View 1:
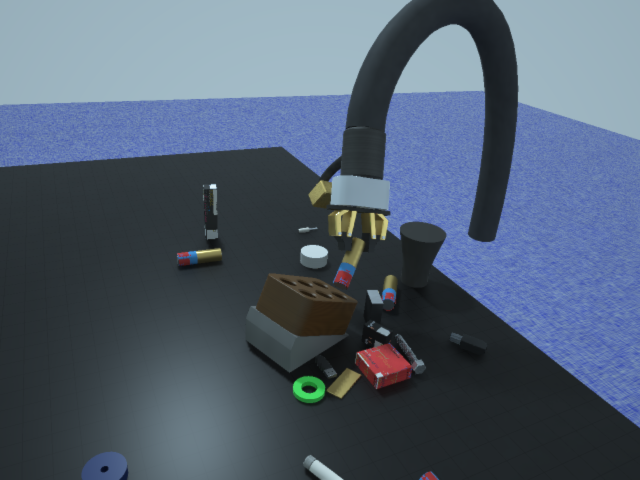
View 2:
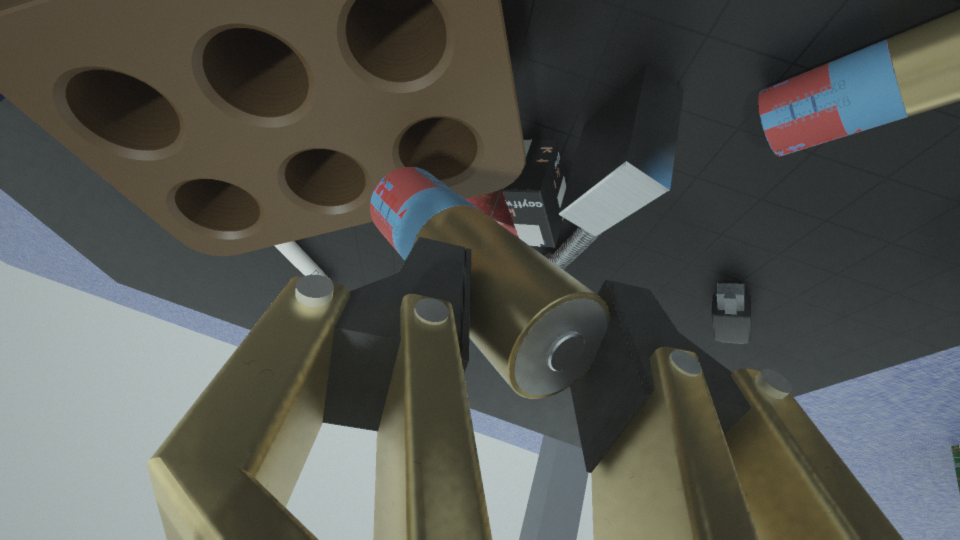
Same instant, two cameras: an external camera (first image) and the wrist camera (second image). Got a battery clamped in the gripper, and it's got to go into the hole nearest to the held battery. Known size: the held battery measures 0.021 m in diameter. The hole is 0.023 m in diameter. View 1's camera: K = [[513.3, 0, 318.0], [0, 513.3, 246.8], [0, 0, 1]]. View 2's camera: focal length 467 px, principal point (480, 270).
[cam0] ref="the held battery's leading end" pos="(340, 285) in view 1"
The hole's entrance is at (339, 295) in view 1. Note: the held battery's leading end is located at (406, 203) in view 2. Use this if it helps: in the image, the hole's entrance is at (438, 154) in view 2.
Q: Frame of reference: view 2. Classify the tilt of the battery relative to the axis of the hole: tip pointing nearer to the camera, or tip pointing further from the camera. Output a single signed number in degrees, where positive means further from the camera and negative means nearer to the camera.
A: +23
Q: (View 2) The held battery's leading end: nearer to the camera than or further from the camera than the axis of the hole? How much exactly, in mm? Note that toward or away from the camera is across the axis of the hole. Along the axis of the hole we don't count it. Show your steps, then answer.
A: View 2: tip at (406, 203), hole at (438, 154)
View 1: tip at (340, 285), hole at (339, 295)
Let g be the gap along the axis, d the offset away from view 2's camera, and s the offset to the right in view 2
s ≈ -10.2 mm
In view 2 it looks 12.1 mm out along the axis: 0.65 g + 0.76 d + 0.04 s = 12.1
In view 1 it looks 12.0 mm out along the axis: 0.98 g - 0.15 d + 0.15 s = 12.0
Solving: g = 14.4 mm, d = 4.1 mm
So: further, 4.1 mm
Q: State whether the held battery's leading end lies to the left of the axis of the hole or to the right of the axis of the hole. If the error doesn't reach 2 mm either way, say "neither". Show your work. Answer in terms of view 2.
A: Tip at (406, 203), hole at (438, 154)
Gap along the axis ≈ 14.4 mm
Pushed straight in, it lands at (404, 168)
Its miss has a component of 35.2 px to the left
Scale that way ≈ 3.44 px/mm
Offset = 35.2 / 3.44 = 10.2 mm
So: left
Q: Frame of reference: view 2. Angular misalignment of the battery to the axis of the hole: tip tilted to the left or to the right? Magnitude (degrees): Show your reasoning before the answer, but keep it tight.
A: Tip at (406, 203)
50 mm back along its center line: (500, 290)
If it were straight, that would be at (416, 372)
The difference has a component of 88.2 px to the right
At about 4.87 px/mm, that's 88.2 / 4.87 = 18.1 mm
Its back end leans asin(18.1 / 50) = 21° that way, so its tip points to the left
So: left, 21°
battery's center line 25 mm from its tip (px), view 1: (346, 269)
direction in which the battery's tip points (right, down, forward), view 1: [-0.38, 0.84, -0.39]
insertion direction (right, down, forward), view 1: [-0.36, 0.92, 0.14]
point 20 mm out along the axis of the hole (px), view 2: (444, 205)
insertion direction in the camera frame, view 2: [-0.13, -0.81, 0.58]
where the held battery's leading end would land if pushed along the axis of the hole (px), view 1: (336, 295)
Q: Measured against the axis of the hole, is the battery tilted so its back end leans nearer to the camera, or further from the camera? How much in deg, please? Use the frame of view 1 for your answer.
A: further, 31°
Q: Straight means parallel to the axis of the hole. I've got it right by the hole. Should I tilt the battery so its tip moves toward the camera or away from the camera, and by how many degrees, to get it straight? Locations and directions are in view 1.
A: Tip away from the camera, 31°
